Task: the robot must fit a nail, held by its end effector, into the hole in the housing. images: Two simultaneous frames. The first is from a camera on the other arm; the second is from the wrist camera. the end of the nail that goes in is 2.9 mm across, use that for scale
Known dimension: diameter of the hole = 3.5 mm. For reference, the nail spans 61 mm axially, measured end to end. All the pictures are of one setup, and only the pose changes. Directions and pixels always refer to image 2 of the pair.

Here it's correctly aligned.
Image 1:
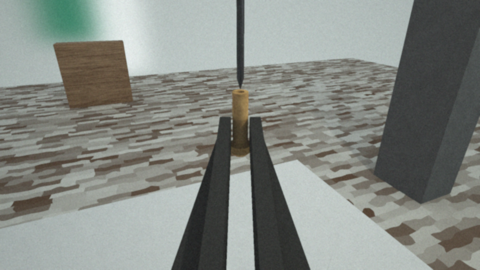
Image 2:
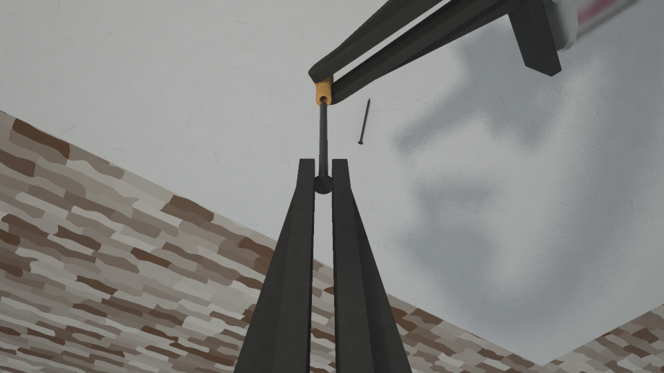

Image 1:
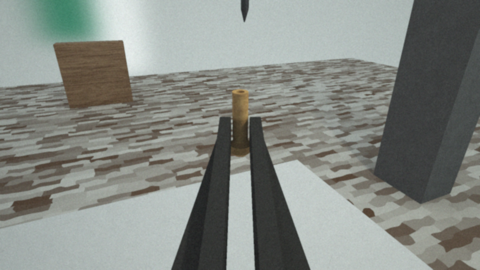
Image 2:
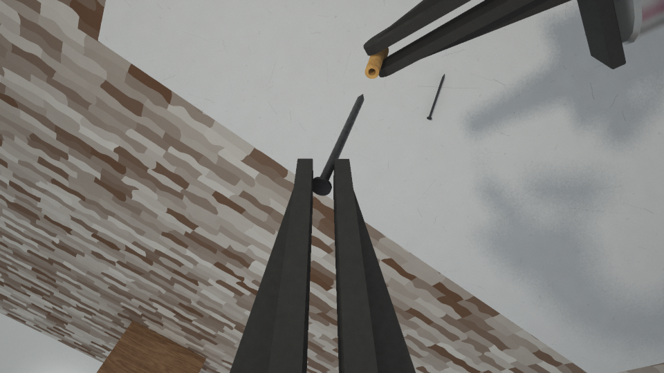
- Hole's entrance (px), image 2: [371, 72]
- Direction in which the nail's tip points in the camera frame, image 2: [0.26, -0.62, 0.74]

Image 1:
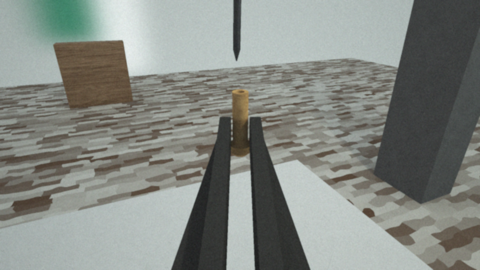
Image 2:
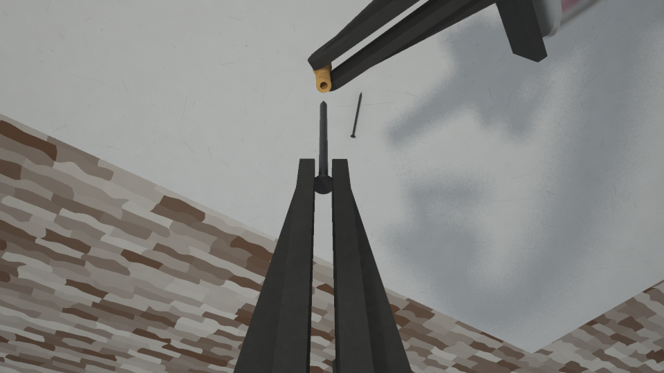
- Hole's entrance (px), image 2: [323, 85]
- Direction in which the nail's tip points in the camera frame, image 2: [-0.02, -0.58, 0.81]

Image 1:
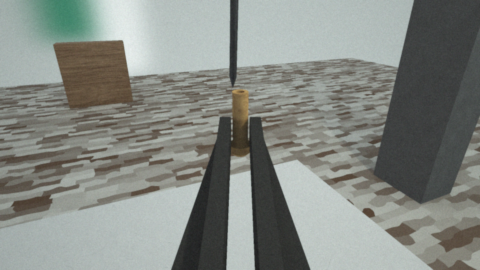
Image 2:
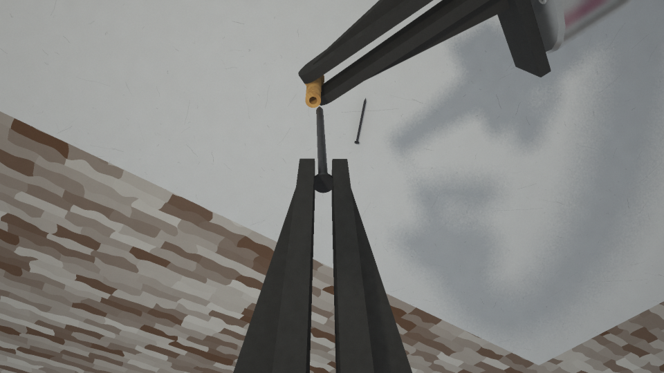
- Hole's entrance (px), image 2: [313, 100]
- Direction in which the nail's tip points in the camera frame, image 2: [-0.05, -0.54, 0.84]
